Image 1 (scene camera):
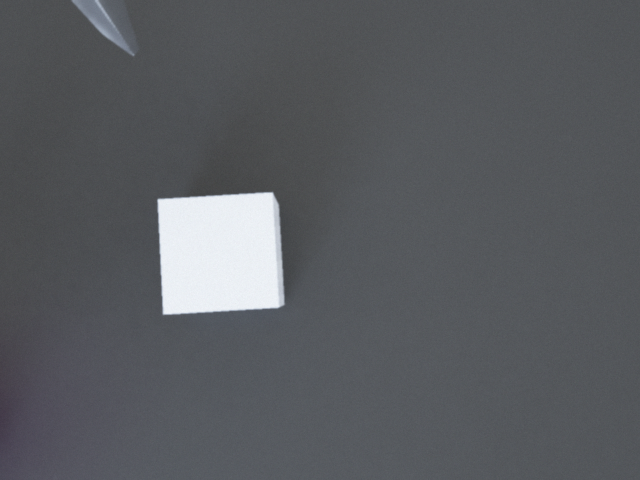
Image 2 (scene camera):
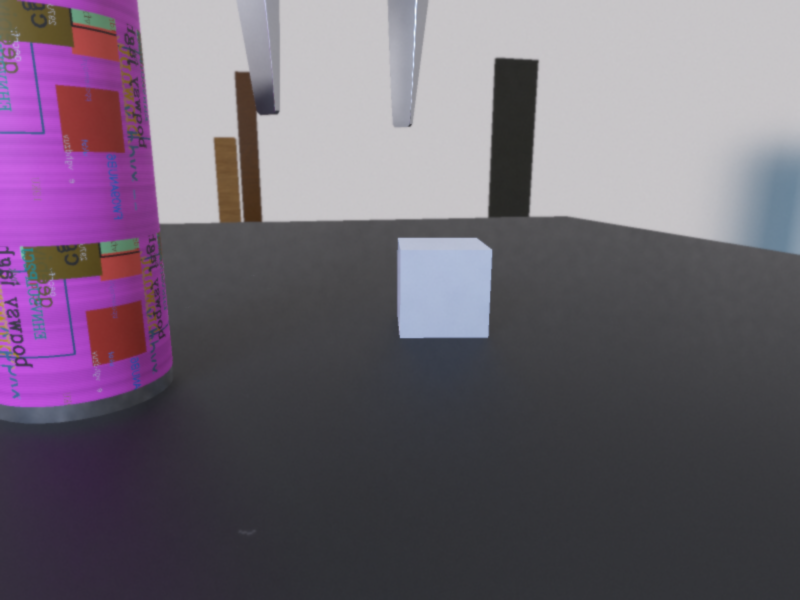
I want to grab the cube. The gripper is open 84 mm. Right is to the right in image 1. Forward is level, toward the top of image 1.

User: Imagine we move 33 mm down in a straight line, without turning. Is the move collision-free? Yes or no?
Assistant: Yes
